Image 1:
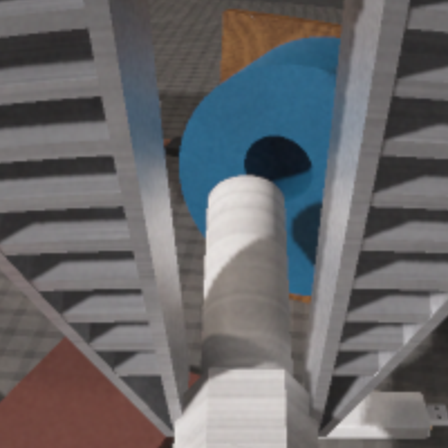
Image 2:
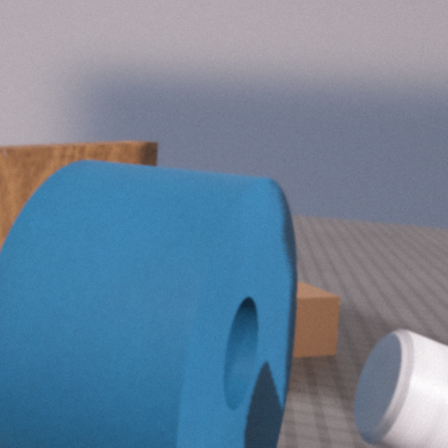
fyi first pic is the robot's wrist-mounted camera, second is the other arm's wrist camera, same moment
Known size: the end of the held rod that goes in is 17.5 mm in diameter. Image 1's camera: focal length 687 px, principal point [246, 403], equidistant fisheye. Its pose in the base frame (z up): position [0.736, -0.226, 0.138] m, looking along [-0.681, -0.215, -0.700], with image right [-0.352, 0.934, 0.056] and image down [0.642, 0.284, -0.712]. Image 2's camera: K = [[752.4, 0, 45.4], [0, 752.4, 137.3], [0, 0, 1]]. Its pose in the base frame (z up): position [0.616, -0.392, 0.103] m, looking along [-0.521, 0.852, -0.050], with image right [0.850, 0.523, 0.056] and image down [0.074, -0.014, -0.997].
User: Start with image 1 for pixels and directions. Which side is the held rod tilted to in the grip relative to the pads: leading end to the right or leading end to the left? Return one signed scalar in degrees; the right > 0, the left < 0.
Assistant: 0
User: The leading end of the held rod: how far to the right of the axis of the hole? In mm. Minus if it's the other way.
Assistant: -1
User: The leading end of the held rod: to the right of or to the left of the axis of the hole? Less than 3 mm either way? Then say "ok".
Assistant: ok
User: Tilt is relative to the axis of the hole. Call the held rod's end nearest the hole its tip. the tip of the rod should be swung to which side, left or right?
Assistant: right
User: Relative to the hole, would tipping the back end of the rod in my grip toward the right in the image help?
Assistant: No
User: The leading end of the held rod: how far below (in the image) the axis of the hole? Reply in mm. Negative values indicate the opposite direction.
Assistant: 0
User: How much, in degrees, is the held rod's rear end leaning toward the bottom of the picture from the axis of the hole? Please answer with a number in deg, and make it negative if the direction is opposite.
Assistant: +19
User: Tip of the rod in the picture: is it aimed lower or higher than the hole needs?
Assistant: higher
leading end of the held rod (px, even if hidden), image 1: [246, 199]
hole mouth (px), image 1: [278, 168]
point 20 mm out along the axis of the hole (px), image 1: [250, 201]
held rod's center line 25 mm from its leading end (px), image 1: [246, 285]
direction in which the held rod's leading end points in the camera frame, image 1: [0.00, -0.88, 0.47]
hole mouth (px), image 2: [242, 352]
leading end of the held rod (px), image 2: [377, 382]
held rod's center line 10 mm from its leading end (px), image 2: [444, 409]
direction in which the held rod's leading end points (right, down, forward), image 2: [-0.92, -0.36, 0.15]
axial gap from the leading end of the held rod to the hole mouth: 21 mm
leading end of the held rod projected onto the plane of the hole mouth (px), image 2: [240, 351]
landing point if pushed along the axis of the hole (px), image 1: [275, 166]
